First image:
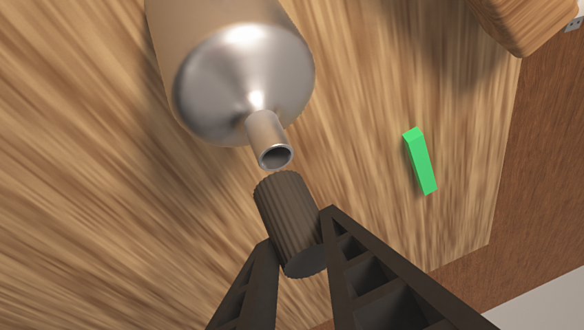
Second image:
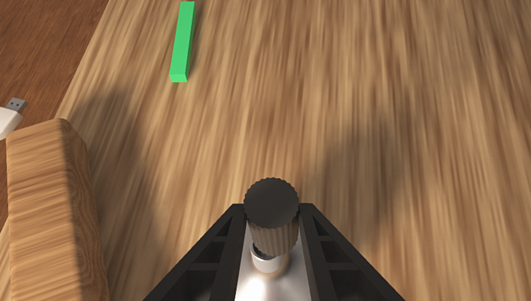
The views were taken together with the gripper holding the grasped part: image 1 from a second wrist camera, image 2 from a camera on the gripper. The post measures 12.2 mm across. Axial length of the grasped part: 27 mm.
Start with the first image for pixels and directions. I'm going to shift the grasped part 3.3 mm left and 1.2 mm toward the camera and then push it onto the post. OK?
No. That move goes the wrong way. Move the grasped part 3.3 mm right and 1.2 mm toward the camera. Then slide it straight on.
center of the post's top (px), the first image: (276,158)
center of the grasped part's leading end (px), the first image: (278,188)
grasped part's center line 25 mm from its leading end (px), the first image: (309,255)
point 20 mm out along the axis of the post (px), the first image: (297,205)
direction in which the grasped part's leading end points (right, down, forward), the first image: [-0.35, -0.69, 0.63]
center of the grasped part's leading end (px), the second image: (275,233)
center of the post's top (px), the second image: (266,244)
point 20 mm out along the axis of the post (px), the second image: (263,225)
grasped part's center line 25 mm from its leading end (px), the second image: (271,204)
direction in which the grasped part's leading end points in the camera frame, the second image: [0.06, 0.51, 0.86]
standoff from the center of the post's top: 10.6 mm
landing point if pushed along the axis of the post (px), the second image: (275,242)
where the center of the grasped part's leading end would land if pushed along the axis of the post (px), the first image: (267,164)
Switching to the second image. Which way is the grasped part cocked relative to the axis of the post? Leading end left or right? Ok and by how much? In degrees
right, 1.3 degrees
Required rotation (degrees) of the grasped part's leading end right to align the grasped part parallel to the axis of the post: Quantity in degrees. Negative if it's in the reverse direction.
-1.3
